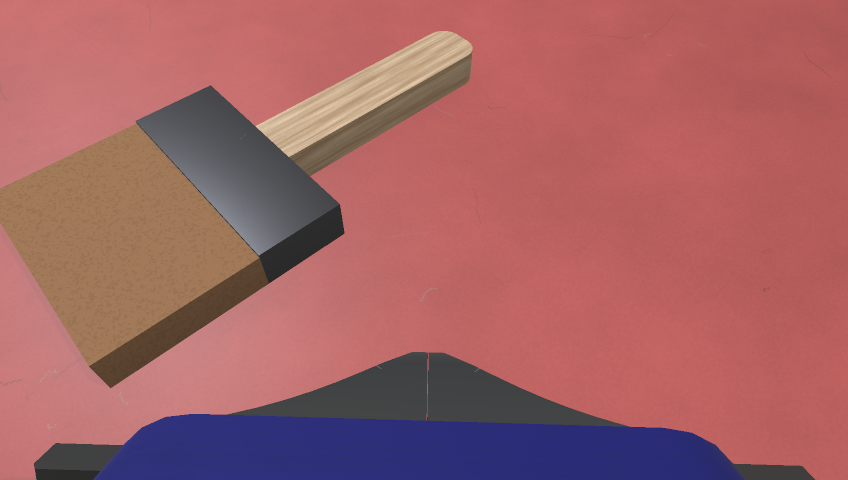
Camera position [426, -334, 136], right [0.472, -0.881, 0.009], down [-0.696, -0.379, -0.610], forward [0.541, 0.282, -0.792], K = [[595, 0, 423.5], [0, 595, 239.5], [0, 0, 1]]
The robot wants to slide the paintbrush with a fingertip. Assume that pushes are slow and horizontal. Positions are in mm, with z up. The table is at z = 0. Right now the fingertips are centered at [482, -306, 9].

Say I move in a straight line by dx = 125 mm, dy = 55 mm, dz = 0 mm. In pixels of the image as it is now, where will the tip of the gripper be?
[456, 26]

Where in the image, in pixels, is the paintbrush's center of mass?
[238, 175]

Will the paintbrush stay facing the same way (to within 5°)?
No.
